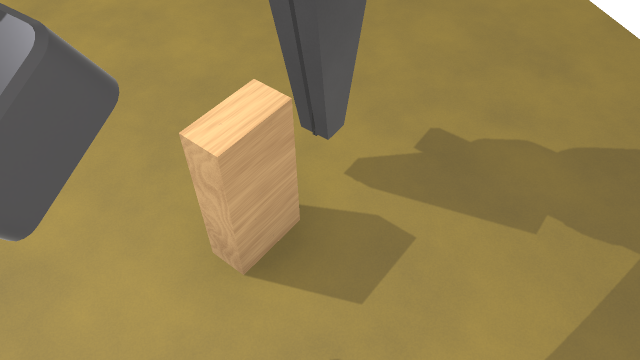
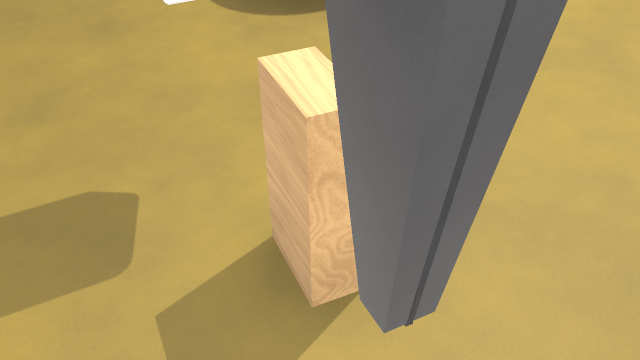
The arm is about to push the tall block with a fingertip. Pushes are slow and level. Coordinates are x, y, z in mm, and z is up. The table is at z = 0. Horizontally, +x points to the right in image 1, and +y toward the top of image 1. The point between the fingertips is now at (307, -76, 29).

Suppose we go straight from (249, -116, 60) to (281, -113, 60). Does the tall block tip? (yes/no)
yes
